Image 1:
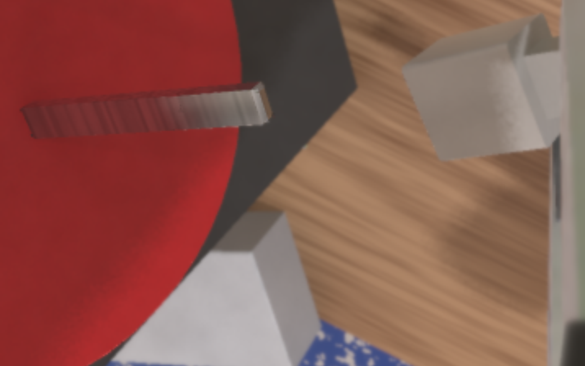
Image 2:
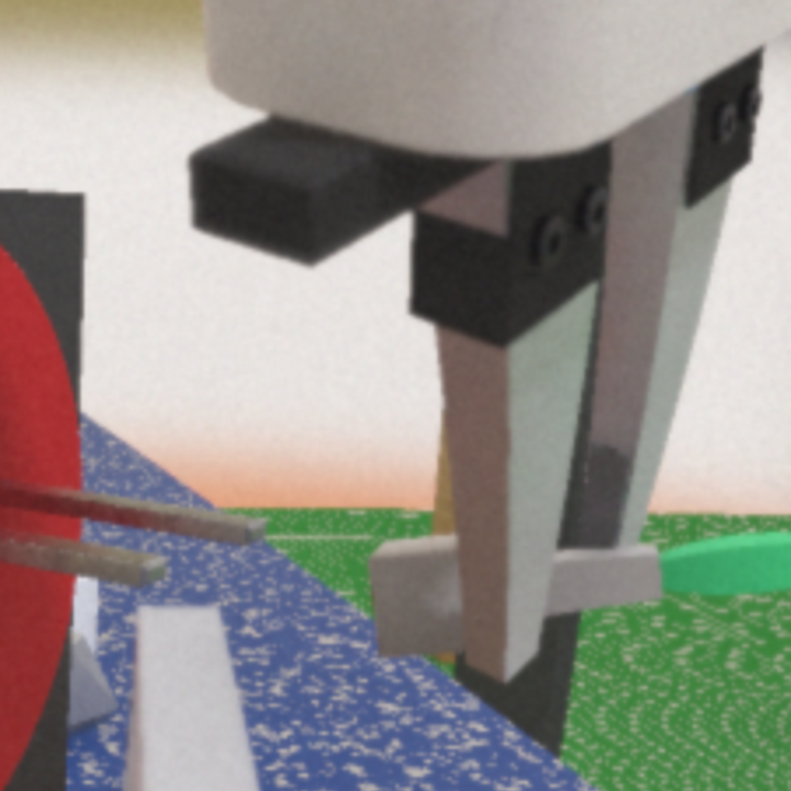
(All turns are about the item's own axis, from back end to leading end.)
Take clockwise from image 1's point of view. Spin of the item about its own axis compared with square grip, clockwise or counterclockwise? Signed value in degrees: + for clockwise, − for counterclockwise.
+21
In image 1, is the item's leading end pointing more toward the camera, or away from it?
away
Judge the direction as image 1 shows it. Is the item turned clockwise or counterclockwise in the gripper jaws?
clockwise
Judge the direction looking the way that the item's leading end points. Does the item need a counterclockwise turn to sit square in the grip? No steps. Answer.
yes
